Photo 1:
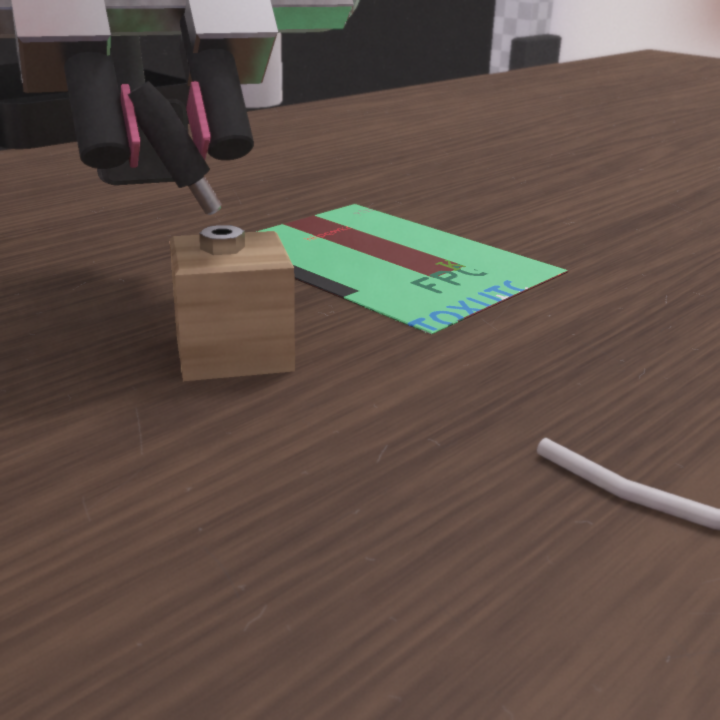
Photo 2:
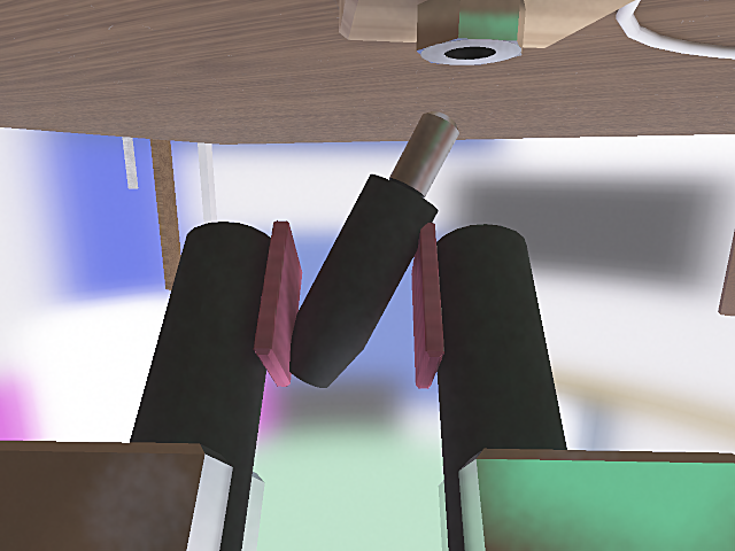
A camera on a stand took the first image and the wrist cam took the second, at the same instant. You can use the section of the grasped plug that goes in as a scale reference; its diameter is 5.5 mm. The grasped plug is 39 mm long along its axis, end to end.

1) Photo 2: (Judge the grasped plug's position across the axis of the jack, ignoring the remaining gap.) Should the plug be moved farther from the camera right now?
No

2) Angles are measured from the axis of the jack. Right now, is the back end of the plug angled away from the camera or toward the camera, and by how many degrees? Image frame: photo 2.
Toward the camera, 14 degrees

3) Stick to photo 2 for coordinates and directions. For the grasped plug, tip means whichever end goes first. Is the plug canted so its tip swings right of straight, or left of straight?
Right

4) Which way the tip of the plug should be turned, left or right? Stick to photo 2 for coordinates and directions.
It should be turned to the left.

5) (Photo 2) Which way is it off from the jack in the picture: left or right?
Left
